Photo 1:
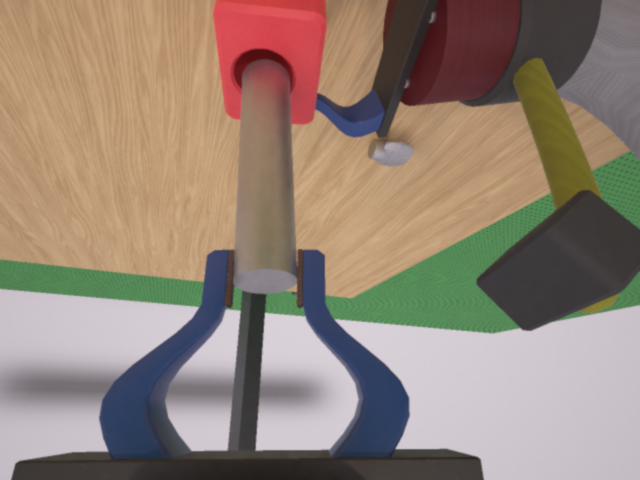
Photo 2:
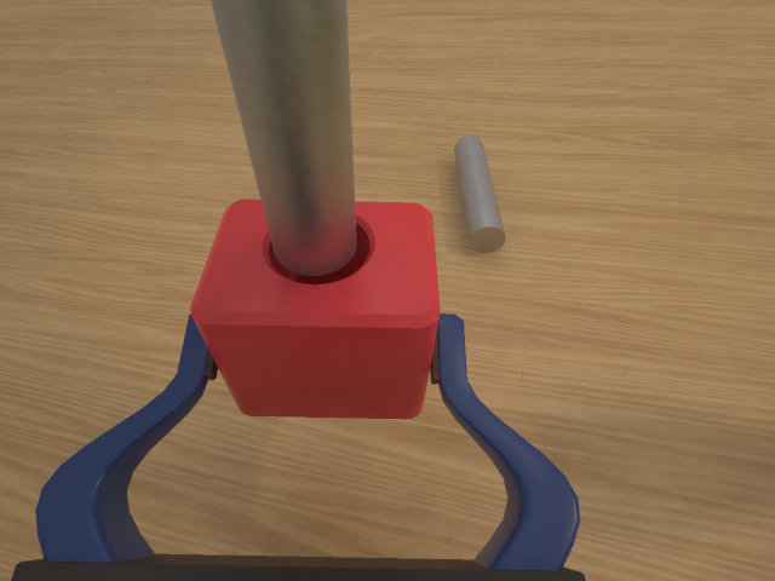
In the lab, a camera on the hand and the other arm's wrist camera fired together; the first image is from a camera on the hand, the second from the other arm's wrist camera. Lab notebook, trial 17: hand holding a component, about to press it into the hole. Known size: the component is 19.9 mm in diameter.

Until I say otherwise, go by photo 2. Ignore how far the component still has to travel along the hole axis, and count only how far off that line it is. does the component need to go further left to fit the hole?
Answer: no
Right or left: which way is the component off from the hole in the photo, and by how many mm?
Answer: Left, 0.9 mm
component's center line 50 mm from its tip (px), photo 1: [265, 175]
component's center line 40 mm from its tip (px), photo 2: [292, 84]
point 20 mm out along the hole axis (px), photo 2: [310, 173]
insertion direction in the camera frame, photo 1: [-0.01, -0.89, 0.47]
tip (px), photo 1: [266, 80]
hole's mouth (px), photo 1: [263, 77]
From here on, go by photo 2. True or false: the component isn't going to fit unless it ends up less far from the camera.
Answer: False
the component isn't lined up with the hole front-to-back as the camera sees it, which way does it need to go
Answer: back, away from the camera
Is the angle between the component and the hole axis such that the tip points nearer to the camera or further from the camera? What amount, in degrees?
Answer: further, 3°
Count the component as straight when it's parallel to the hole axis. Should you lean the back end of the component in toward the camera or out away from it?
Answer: away
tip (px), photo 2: [315, 244]
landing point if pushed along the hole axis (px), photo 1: [266, 79]
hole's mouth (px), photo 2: [319, 242]
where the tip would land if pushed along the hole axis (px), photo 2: [315, 246]
